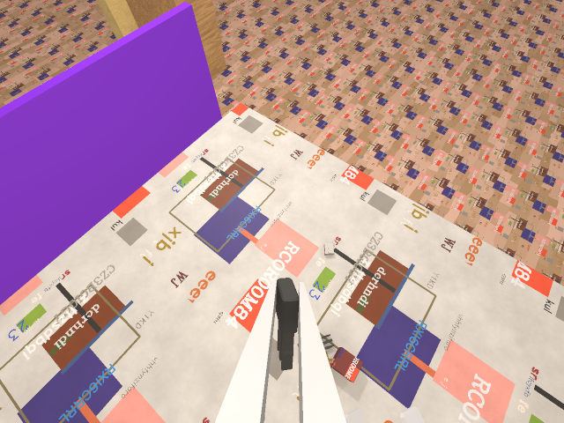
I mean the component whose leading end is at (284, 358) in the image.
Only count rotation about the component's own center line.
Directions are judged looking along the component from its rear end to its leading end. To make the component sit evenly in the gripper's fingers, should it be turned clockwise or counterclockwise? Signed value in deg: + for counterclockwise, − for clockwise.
-12.8

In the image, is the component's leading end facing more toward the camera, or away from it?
Away
